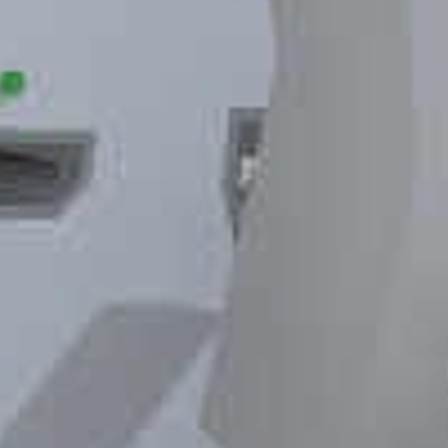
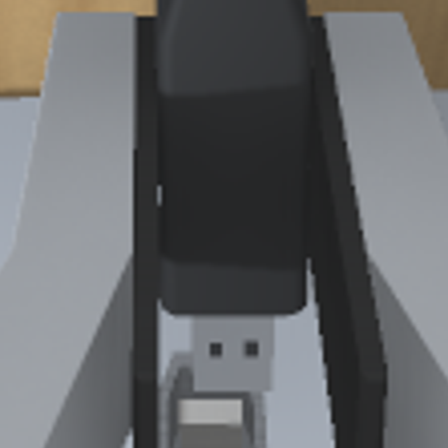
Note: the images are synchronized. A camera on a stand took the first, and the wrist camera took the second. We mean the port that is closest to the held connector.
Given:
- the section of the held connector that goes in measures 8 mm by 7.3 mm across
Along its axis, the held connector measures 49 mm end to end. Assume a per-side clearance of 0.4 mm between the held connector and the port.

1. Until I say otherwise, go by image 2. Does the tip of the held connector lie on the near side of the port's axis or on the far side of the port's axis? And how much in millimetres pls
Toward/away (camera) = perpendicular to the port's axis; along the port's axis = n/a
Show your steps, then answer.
Image 2: tip at x=231, y=361, port at x=210, y=407
Image 1: tip at x=275, y=216, port at x=278, y=172
Let g be the gap along the axis, d the offset away from image 2's camera, and s the offset to the right in image 2
s ≈ 2.3 mm
In image 2 it looks 3.9 mm out along the axis: 0.37 g + 0.93 d - 0.02 s = 3.9
In image 1 it looks 0.6 mm out along the axis: 0.63 g + 0.16 d - 0.76 s = 0.6
Solving: g = 2.9 mm, d = 3.1 mm
Final answer: 3.1 mm to the far side
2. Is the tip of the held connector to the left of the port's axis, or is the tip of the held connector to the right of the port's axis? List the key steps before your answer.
Tip at x=231, y=361, port at x=210, y=407
Gap along the axis ≈ 3.0 mm
Pushed straight in, it lands at x=231, y=374
Its miss has a component of 22.4 px right
Scale that way ≈ 9.68 px/mm
Offset = 22.4 / 9.68 = 2.3 mm
Final answer: right
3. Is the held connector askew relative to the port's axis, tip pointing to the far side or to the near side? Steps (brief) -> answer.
If it were straight, the held connector would be seen about 23° from end-on
It's seen about 42° from end-on
Its rear end leans 42 - 23 = 19° to the far side, so its tip points to the near side
Final answer: near side
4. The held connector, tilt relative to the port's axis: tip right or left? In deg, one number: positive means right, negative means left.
-2
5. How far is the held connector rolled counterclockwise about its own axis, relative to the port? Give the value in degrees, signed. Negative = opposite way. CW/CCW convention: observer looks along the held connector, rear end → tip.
1
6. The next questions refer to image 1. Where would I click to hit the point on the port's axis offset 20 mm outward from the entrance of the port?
x=439, y=210
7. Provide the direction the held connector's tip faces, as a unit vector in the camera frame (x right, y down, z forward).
[-0.61, -0.35, 0.71]
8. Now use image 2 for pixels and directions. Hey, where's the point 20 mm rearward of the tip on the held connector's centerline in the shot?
x=231, y=203
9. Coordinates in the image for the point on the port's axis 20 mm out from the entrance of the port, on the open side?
x=205, y=314
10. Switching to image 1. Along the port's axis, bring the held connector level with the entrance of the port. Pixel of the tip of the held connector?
x=252, y=210
